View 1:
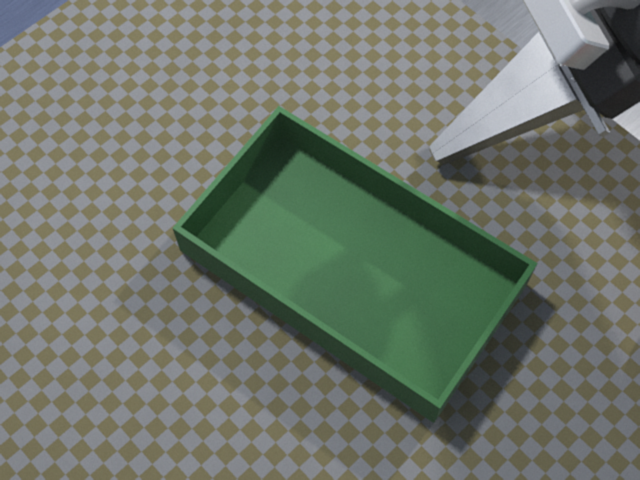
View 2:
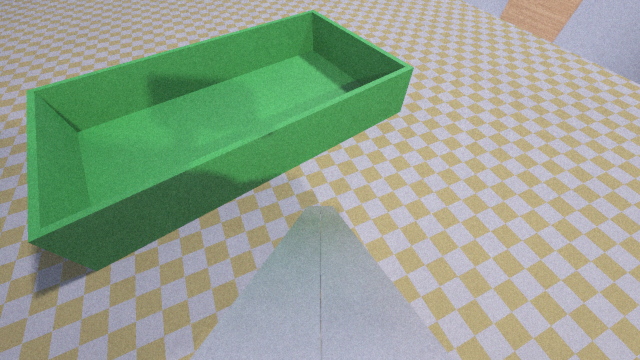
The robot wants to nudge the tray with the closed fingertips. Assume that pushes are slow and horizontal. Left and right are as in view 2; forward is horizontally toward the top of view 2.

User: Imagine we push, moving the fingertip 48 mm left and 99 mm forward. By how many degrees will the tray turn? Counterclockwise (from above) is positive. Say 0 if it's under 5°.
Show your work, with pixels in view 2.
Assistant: The push goes from (320, 216) to (257, 101).
In view 2, it goes mostly up.
The center of mass is at (239, 110).
The push's line passes right of the center of mass.
Pushing up, right of the center of mass, turns it counterclockwise.
Answer: 13
